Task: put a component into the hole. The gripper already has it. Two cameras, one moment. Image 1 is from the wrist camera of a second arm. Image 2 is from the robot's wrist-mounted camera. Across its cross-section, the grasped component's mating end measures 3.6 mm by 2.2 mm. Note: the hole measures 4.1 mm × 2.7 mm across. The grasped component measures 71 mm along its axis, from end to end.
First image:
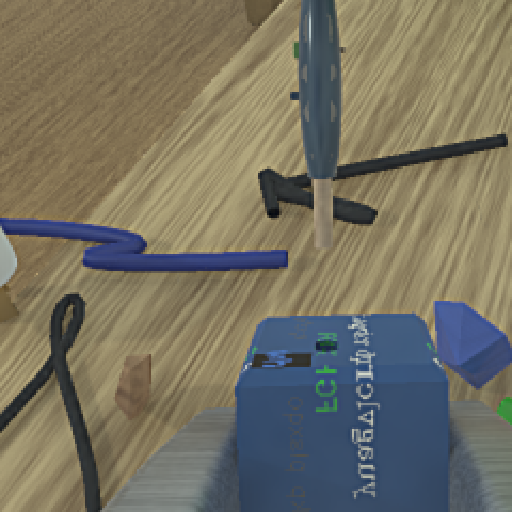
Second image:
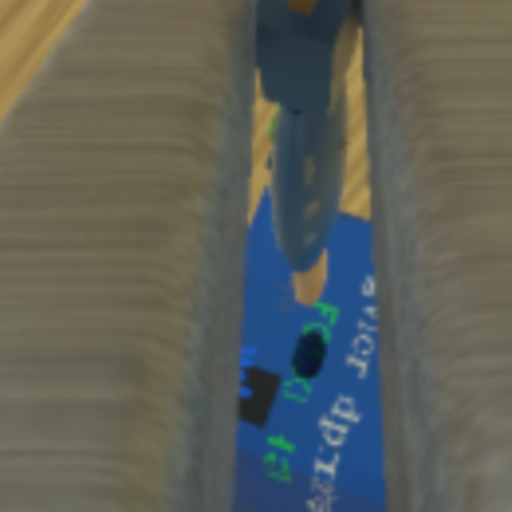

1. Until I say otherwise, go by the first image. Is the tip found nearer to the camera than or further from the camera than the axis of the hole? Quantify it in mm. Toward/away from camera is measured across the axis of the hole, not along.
0.2 mm further
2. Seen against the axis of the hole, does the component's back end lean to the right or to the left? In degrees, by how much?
0°
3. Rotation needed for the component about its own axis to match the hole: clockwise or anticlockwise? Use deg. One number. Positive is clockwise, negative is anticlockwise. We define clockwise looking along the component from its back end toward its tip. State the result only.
0
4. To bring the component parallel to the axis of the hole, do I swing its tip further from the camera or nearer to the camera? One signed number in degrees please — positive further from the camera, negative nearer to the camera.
0
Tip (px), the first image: [324, 245]
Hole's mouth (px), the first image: [326, 345]
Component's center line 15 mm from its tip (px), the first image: [321, 115]
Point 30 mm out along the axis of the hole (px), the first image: [320, 87]
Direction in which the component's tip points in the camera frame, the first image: [0.02, 0.99, 0.13]
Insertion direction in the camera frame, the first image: [0.02, 0.99, 0.13]
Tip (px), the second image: [310, 284]
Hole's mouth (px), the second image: [309, 354]
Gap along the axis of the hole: 11.9 mm
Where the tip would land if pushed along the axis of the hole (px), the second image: [310, 351]
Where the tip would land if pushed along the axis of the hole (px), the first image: [326, 344]
